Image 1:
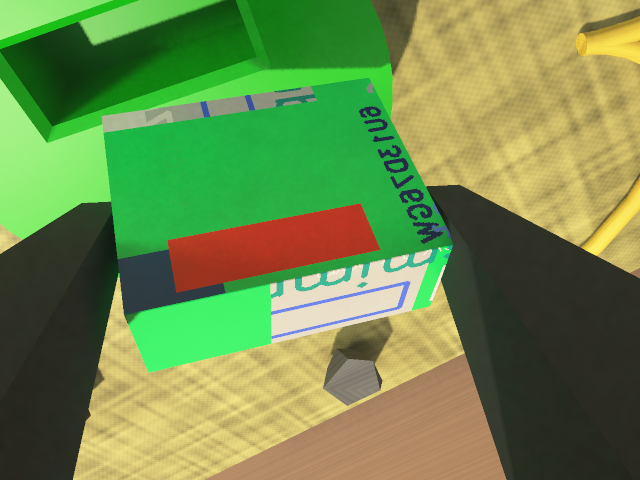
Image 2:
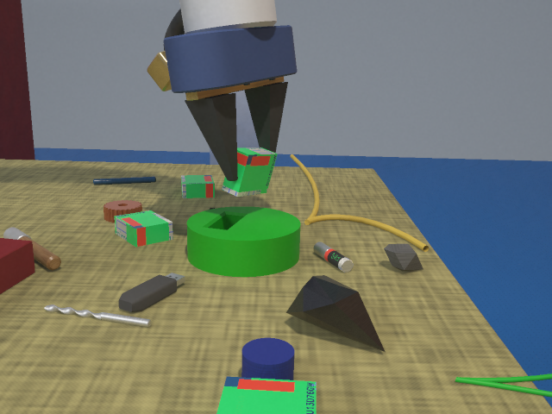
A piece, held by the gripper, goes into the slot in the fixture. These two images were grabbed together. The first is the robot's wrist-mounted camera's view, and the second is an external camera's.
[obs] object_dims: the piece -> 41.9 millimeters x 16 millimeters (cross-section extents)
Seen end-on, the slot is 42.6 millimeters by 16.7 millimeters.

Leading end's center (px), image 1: (243, 133)
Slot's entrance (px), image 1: (132, 58)
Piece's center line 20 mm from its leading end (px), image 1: (272, 226)
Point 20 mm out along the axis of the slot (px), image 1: (122, 113)
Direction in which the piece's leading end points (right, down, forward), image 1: [-0.28, -0.78, 0.56]
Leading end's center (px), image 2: (244, 191)
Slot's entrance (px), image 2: (225, 220)
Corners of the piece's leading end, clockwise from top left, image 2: (221, 189), (251, 186), (266, 193), (237, 196)
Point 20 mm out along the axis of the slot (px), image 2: (225, 196)
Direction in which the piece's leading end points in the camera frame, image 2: [-0.27, 0.93, 0.26]
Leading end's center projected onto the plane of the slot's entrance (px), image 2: (244, 215)
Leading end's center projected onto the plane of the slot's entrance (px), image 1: (237, 75)
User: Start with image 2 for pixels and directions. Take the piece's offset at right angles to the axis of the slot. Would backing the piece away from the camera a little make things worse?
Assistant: Yes
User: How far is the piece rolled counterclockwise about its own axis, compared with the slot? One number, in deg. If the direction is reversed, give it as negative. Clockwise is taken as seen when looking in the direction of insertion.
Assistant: -16.2
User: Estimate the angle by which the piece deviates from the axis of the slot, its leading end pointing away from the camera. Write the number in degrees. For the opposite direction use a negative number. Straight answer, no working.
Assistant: 1.0
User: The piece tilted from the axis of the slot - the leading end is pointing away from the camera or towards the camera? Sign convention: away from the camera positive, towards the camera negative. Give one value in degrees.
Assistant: 1.0
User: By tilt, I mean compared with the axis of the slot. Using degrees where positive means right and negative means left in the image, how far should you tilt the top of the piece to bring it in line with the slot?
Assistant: -14.0°
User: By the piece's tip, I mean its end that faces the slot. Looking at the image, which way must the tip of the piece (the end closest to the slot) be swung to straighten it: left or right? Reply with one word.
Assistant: right
